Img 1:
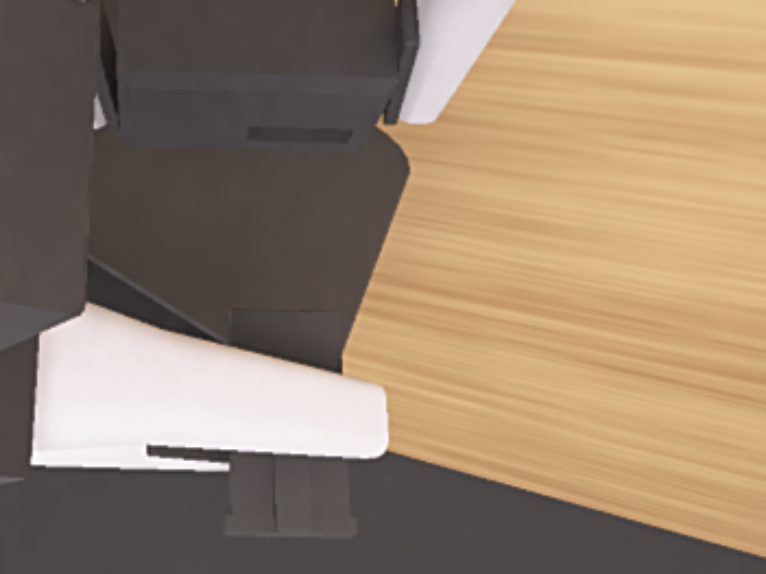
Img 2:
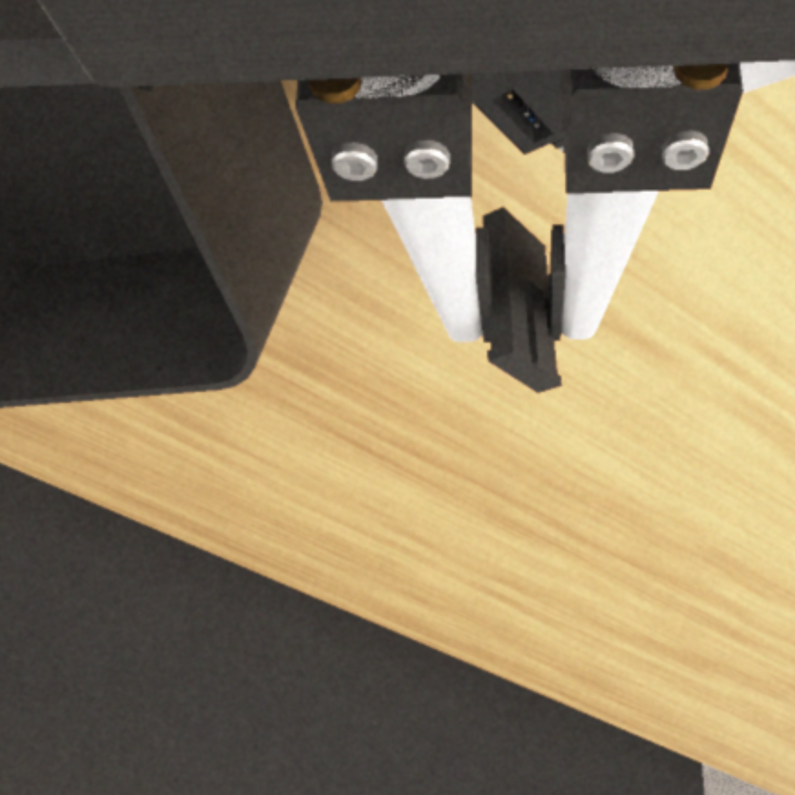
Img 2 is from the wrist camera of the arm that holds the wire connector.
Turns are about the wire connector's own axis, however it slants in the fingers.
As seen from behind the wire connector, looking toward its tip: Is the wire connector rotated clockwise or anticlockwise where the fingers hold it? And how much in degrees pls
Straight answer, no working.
31 deg anticlockwise
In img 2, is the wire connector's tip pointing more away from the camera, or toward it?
away
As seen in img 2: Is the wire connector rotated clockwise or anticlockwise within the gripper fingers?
anticlockwise
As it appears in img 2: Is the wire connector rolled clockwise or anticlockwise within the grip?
anticlockwise
